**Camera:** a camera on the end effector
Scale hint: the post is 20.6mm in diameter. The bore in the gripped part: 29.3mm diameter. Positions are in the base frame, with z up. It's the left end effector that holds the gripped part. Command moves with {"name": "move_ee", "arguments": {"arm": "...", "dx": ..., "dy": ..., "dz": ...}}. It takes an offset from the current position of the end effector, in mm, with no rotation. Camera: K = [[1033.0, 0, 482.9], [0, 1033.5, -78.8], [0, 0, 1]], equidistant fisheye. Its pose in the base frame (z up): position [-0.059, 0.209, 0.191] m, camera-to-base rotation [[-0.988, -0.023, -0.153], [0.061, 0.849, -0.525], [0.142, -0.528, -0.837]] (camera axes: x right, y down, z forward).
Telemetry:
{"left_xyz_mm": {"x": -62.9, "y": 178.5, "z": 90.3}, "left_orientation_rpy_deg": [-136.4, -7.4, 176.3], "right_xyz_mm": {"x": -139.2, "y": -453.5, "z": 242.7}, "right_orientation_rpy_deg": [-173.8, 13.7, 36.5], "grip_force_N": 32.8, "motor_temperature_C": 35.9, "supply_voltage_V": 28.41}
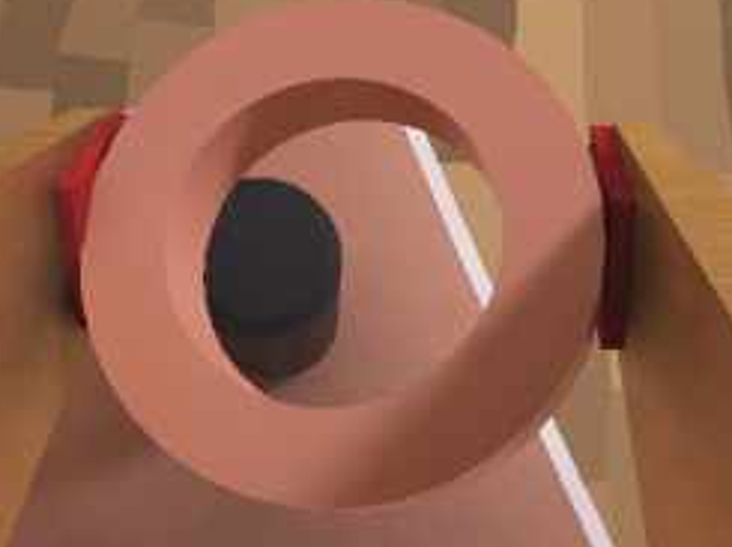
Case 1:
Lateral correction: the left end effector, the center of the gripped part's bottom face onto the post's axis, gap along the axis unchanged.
{"name": "move_ee", "arguments": {"arm": "left", "dx": 10.7, "dy": -8.2, "dz": 0.0}}
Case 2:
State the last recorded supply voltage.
28.41 V
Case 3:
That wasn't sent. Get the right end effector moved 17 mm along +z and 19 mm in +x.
{"name": "move_ee", "arguments": {"arm": "right", "dx": 19.0, "dy": 0.0, "dz": 17.0}}
